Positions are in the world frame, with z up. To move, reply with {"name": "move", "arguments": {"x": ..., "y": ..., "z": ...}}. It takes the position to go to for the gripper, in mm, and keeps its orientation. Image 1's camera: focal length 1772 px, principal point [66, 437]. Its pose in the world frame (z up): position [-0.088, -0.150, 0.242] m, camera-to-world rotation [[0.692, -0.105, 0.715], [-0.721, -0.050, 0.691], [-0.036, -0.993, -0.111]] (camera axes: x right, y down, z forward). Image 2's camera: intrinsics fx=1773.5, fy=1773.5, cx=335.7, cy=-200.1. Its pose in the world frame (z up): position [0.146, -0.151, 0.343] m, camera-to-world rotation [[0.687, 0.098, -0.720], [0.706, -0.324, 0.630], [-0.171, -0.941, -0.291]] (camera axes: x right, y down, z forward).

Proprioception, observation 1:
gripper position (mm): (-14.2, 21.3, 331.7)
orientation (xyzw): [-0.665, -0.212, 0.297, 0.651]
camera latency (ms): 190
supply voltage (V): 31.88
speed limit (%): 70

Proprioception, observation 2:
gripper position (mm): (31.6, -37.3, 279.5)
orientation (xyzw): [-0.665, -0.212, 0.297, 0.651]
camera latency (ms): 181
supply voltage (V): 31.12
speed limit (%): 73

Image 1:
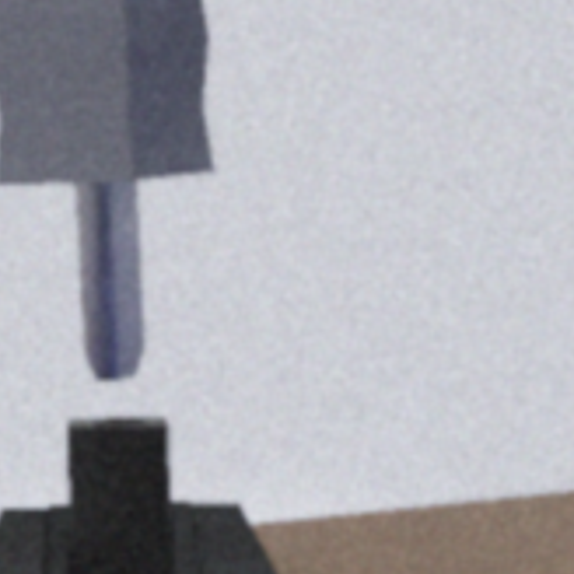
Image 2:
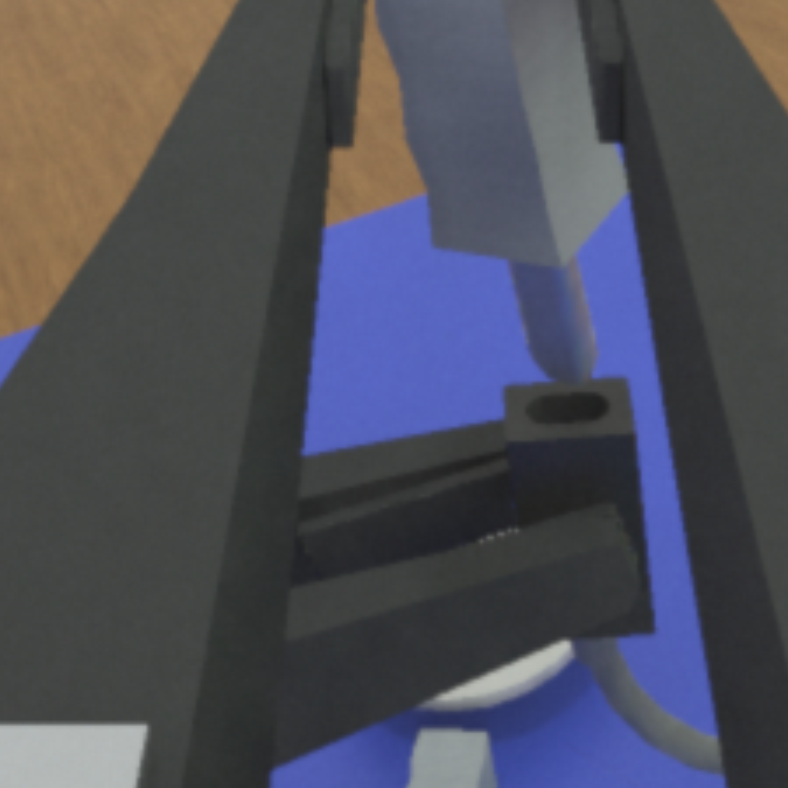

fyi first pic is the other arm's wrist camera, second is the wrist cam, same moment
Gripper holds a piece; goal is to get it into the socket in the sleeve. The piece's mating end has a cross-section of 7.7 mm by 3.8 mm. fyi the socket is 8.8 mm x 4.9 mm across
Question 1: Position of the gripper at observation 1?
(-14.2, 21.3, 331.7)
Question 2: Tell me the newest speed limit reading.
73%
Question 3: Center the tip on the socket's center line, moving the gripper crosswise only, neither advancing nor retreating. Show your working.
Now at (31.6, -37.3, 279.5)
Move by (-0.3, -0.3, 0.0)
x: 31.6 - 0.3 = 31.3
y: -37.3 - 0.3 = -37.6
z: 279.5 + 0.0 = 279.5
=> {"name": "move", "arguments": {"x": 31.3, "y": -37.6, "z": 279.5}}
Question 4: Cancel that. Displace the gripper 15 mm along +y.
{"name": "move", "arguments": {"x": 31.6, "y": -22.3, "z": 279.5}}
